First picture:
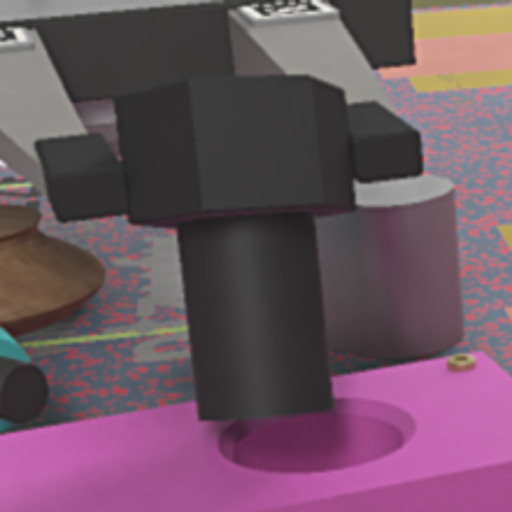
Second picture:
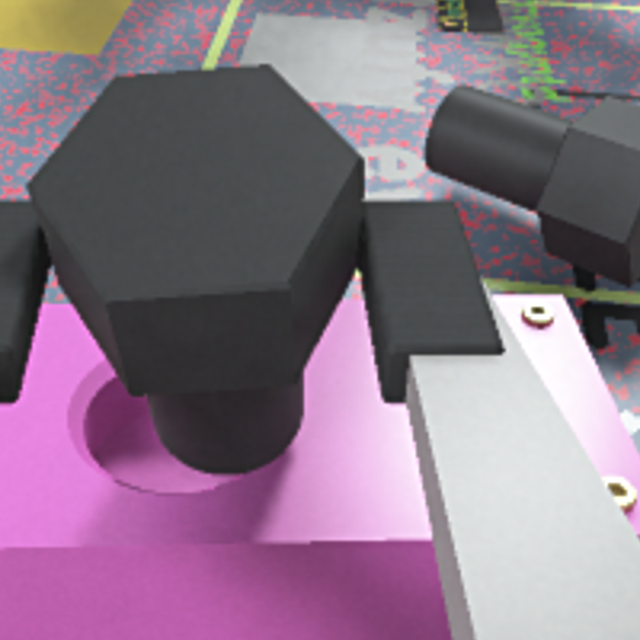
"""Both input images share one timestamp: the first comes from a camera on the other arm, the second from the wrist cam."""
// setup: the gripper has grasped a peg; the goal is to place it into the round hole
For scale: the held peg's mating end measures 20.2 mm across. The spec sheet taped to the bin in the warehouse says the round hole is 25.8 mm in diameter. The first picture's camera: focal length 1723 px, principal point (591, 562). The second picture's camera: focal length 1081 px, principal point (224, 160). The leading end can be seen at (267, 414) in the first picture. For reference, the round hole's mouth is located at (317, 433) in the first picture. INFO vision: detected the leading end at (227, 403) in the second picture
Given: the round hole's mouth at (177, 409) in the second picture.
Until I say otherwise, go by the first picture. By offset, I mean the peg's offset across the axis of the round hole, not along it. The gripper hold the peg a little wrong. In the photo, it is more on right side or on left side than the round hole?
Left side

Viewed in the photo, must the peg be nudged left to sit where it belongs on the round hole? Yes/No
No

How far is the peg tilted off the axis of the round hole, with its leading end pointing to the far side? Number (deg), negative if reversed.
-18.7

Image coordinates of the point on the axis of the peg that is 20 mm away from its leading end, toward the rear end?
(252, 279)

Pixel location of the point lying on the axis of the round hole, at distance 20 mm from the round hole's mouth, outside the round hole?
(302, 305)

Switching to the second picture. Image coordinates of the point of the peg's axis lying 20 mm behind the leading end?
(215, 319)

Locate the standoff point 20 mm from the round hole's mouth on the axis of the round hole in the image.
(174, 290)

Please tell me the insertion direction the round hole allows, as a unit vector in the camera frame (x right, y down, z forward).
[0.00, 0.86, 0.51]

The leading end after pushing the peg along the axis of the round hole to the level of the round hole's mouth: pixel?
(227, 422)

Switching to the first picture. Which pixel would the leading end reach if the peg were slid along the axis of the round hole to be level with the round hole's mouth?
(269, 435)
